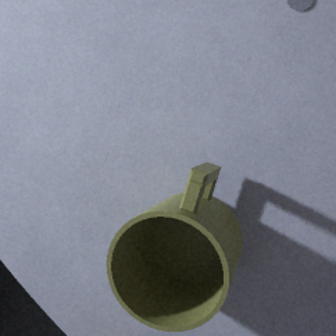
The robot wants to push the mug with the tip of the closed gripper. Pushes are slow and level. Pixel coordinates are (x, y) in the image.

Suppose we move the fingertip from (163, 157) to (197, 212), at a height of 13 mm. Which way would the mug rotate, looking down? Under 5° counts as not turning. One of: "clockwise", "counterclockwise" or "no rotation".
clockwise
